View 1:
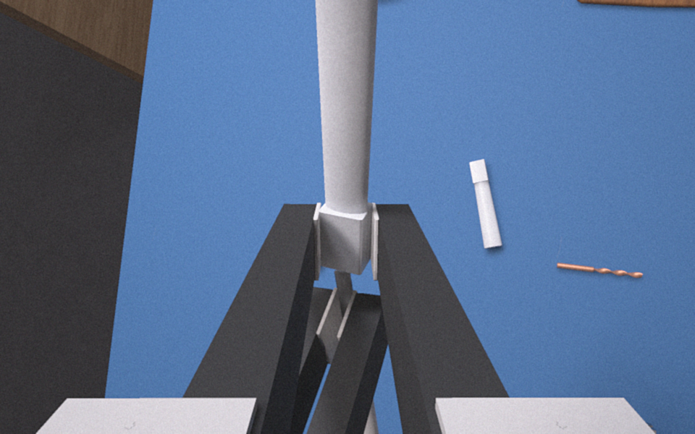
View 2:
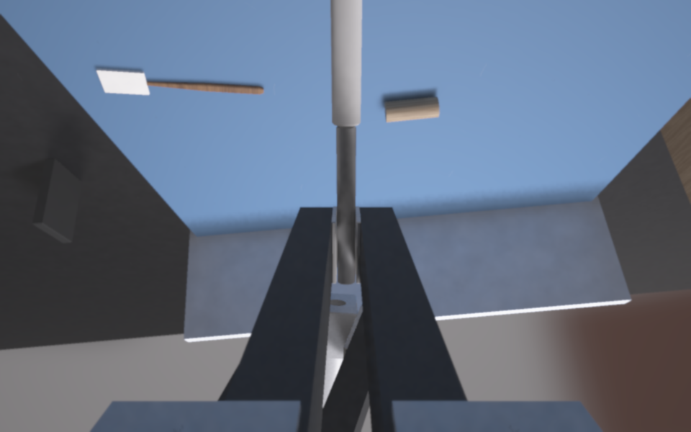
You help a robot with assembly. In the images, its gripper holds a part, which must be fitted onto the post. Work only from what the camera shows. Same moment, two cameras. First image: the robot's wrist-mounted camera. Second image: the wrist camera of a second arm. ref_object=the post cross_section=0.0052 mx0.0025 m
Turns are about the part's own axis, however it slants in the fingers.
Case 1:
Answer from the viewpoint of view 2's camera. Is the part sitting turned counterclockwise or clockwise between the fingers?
counterclockwise

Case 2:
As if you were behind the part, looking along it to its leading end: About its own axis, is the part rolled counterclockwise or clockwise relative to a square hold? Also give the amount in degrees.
21° clockwise

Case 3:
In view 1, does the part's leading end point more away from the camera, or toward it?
away

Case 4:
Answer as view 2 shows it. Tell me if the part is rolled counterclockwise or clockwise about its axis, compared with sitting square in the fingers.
counterclockwise
